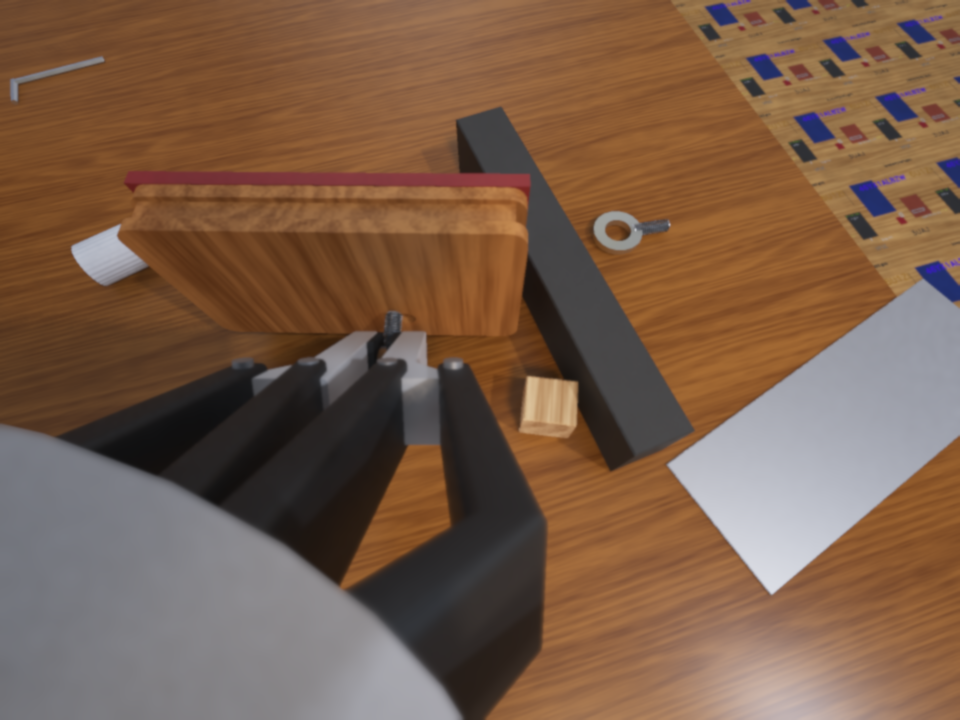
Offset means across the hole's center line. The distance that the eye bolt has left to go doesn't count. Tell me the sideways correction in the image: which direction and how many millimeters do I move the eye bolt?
Right, 4.3 mm

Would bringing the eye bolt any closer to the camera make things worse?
Yes
